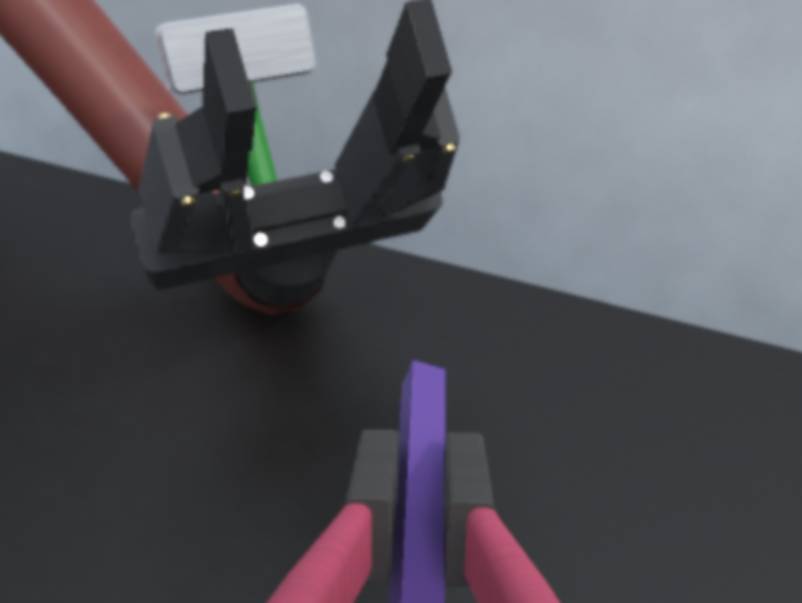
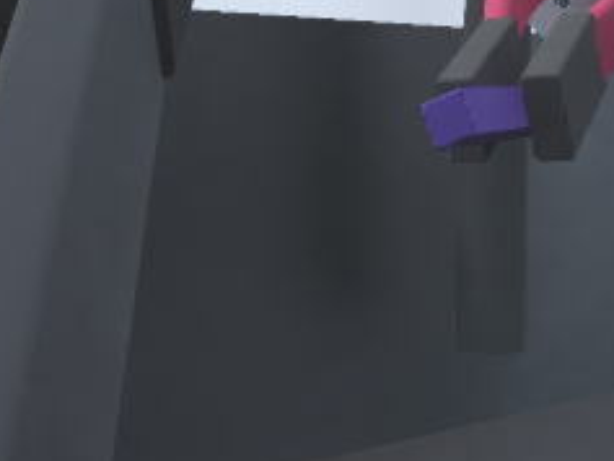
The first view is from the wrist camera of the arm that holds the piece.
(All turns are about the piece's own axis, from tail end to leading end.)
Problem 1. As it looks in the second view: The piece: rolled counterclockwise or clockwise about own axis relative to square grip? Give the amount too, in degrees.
Counterclockwise, 19°
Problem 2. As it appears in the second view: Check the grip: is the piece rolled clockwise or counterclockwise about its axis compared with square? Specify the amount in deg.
Counterclockwise, 19°
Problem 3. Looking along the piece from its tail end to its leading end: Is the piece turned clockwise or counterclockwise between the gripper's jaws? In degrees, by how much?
Clockwise, 19°
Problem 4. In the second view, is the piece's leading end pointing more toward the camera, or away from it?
Toward
